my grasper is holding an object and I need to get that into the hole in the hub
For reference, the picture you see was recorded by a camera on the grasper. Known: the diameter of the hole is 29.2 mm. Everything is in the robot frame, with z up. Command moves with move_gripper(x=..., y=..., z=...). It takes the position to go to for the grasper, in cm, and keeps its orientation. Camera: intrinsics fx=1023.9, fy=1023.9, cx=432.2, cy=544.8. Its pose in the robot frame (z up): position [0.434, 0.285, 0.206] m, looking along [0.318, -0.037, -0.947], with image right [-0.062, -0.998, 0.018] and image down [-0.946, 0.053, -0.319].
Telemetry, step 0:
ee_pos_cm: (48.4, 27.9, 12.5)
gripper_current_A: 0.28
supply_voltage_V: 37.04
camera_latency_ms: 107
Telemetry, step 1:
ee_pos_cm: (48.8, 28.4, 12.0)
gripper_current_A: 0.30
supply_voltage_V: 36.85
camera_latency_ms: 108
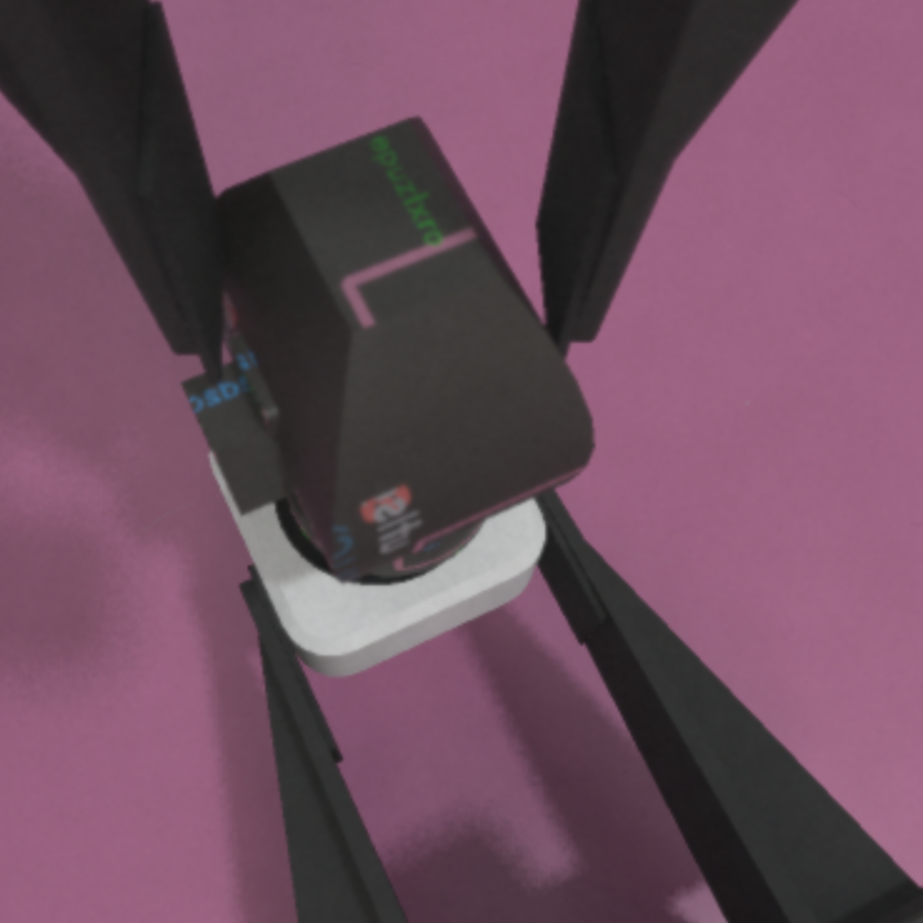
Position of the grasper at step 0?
(48.4, 27.9, 12.5)
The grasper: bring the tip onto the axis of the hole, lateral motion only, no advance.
move_gripper(x=48.9, y=28.6, z=12.0)
